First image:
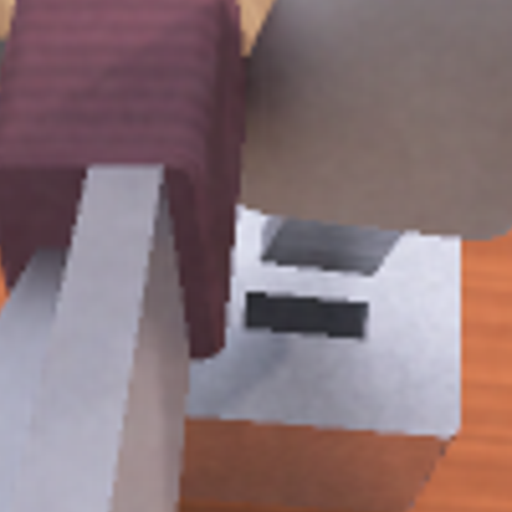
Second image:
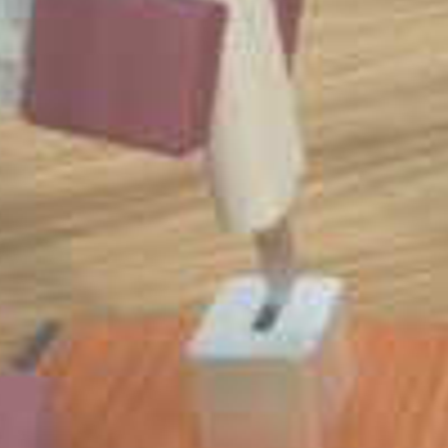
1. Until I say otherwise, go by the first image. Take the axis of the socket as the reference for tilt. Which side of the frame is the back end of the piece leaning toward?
Right
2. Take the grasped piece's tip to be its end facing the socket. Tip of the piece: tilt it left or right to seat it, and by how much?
Right by 5°
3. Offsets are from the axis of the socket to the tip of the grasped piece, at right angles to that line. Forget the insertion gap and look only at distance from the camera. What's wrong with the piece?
Too far from the camera.
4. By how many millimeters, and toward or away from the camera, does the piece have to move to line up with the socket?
2.7 mm toward the camera.
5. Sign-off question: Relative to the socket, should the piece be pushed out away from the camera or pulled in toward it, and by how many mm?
In toward the camera, 2.7 mm
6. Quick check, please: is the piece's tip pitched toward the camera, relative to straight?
No
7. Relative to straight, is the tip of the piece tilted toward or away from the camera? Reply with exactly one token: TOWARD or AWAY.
AWAY
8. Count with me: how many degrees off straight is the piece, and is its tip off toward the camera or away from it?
2 degrees, away from the camera.
